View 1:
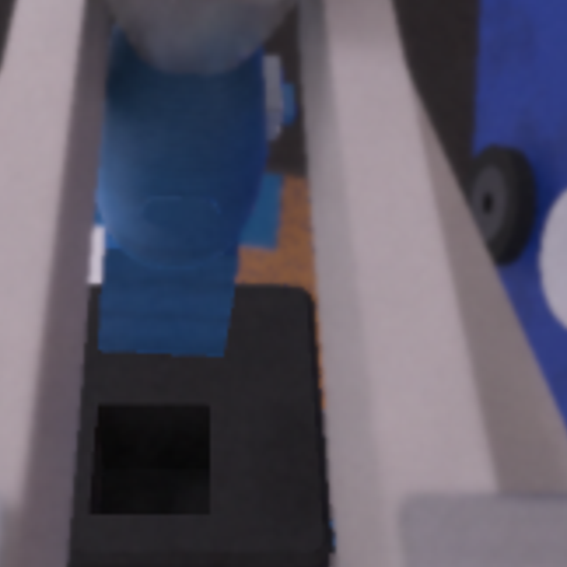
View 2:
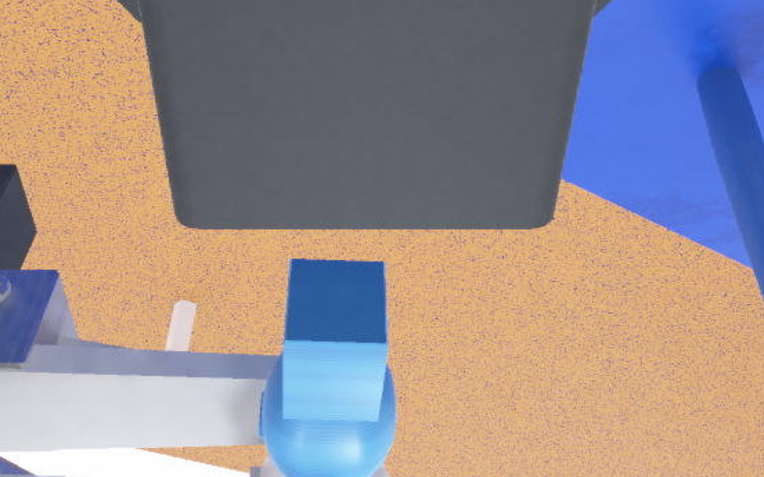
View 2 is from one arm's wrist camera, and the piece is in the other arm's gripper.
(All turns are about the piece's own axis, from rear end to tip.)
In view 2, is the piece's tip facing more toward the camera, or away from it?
toward
